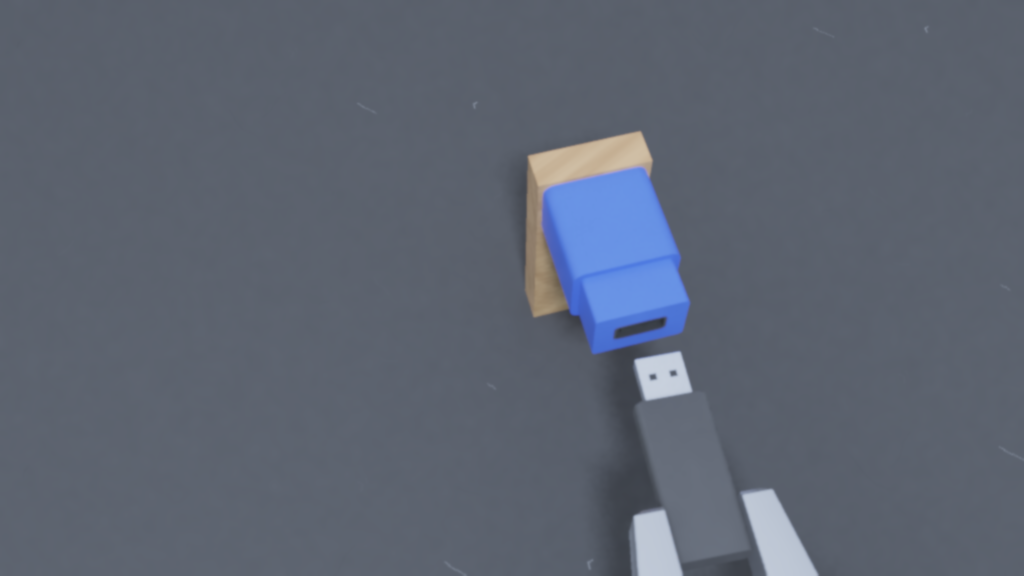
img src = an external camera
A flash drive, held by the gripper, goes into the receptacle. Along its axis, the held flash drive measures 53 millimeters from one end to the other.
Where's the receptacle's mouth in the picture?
(640, 327)
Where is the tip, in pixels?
(656, 359)
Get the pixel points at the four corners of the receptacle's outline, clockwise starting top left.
(617, 328), (664, 317), (662, 327), (615, 338)
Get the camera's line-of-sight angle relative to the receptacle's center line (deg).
65
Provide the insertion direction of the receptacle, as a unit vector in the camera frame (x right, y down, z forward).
[-0.26, -0.84, 0.48]
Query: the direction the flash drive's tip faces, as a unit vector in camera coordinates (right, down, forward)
[-0.20, -0.86, 0.48]
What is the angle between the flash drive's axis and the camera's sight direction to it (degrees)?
66
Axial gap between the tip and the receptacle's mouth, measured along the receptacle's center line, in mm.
8 mm
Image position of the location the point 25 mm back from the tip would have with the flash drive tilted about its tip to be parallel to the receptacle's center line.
(688, 447)
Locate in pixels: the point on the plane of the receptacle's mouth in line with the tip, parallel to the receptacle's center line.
(647, 333)
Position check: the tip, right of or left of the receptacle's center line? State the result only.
Right
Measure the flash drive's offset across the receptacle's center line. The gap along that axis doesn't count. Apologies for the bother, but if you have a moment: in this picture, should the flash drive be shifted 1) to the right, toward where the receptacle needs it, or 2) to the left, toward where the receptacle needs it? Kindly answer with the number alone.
2
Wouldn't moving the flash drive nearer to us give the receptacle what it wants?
Yes
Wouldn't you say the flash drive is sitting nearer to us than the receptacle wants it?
No
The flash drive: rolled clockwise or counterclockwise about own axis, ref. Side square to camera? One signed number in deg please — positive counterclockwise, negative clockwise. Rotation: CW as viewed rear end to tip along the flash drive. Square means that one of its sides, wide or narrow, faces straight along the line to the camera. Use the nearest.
-13
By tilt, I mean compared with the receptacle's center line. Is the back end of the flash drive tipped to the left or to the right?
left
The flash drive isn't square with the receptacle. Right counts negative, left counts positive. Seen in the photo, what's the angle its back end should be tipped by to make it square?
-4°
